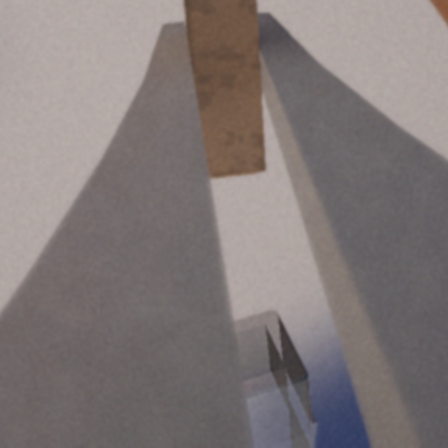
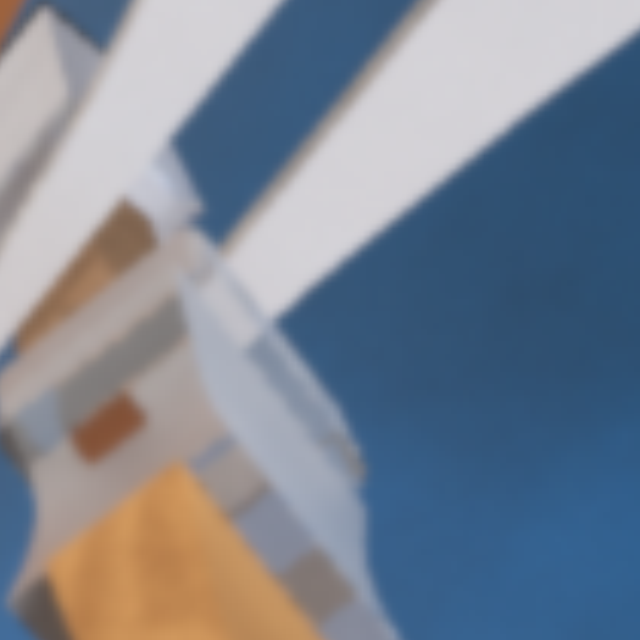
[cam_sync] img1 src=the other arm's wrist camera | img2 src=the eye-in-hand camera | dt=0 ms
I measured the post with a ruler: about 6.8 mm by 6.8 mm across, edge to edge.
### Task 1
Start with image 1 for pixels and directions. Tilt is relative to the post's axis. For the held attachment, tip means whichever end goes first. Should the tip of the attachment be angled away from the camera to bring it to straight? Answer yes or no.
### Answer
yes
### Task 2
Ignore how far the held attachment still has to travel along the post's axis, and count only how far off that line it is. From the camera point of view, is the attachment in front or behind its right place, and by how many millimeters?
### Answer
In front, 3 mm
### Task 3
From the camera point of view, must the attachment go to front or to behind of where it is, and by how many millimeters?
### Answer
To behind, 3 mm
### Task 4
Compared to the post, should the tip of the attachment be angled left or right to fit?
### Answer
Right.
